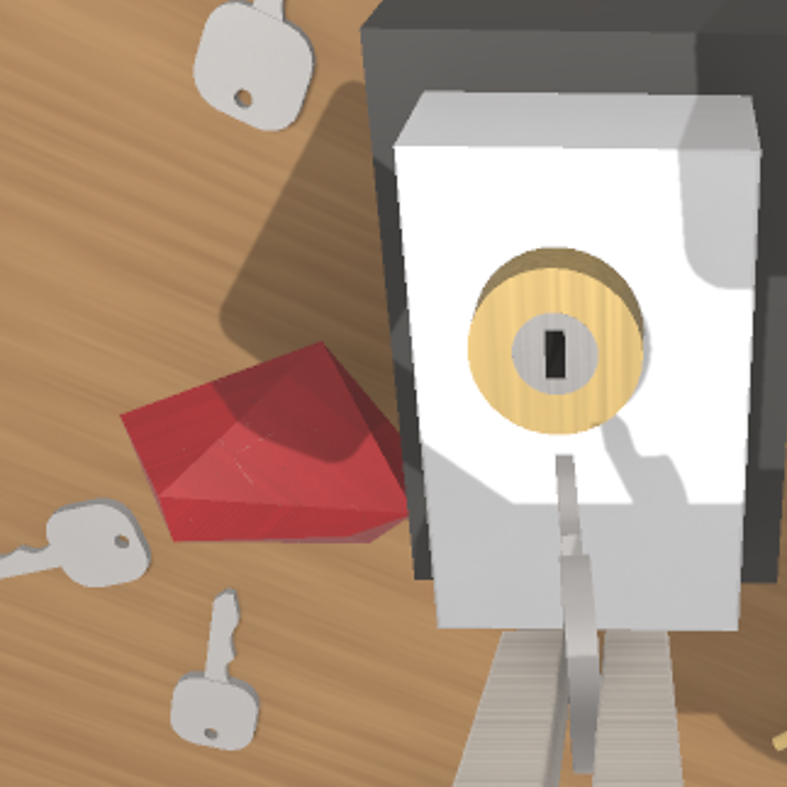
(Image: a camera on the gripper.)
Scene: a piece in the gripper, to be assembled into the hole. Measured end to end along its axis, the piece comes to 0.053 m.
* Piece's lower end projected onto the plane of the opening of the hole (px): [574, 377]
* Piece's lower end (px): [564, 460]
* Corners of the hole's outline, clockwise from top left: [544, 329], [564, 329], [565, 378], [546, 378]
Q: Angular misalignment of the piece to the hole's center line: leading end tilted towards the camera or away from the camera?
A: Towards
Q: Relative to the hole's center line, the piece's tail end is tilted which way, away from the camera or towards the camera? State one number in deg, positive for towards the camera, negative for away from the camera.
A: -10
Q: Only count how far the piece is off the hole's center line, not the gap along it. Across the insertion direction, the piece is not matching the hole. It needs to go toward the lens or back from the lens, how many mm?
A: Toward the lens, 3.3 mm.
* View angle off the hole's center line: 23 deg
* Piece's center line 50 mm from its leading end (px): [585, 717]
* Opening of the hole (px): [555, 354]
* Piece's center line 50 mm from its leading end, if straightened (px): [539, 656]
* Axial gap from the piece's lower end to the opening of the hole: 2.93 cm
